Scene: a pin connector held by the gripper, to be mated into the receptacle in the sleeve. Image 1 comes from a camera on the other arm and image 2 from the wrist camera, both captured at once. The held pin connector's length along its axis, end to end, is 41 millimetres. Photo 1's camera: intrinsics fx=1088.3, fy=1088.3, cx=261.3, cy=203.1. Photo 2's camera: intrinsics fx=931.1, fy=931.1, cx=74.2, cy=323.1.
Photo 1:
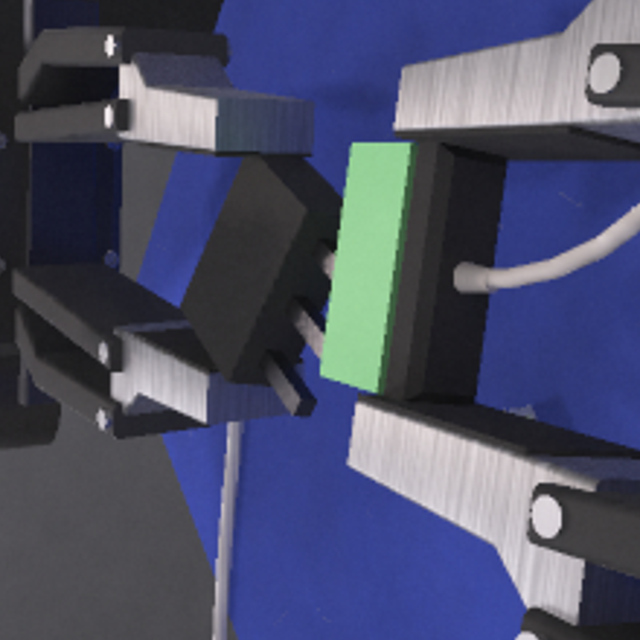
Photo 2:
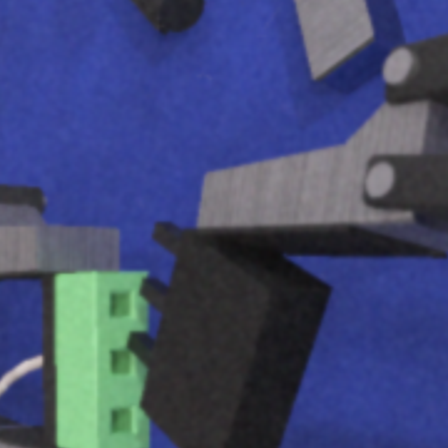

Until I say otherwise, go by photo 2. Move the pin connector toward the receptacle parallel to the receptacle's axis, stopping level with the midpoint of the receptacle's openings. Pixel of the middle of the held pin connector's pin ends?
[126, 286]
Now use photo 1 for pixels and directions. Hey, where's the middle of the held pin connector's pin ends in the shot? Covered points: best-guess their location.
[333, 352]
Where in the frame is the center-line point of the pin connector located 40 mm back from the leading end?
[241, 234]
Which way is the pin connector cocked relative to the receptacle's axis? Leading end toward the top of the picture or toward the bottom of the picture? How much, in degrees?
Down, 26.4°
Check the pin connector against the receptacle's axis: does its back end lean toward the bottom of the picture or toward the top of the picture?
Up
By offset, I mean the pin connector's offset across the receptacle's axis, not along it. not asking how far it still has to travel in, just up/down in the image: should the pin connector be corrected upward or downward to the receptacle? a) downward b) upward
b
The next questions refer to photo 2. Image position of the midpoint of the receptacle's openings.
[123, 362]
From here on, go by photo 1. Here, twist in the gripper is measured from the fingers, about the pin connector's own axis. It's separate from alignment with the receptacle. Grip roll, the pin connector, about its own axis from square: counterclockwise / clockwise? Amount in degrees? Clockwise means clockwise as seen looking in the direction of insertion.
Counterclockwise, 11.7°
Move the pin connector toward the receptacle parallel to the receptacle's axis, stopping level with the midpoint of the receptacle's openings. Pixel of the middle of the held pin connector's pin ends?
[359, 359]
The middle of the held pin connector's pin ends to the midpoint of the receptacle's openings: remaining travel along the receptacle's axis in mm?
8 mm
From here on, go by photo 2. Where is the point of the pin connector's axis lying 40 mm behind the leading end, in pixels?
[268, 387]
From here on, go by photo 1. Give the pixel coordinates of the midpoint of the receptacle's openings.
[368, 263]
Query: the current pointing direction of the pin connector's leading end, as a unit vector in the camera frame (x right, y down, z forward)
[0.40, 0.48, -0.78]
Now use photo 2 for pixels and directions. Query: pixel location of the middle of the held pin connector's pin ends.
[147, 285]
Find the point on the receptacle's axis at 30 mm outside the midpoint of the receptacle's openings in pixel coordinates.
[215, 370]
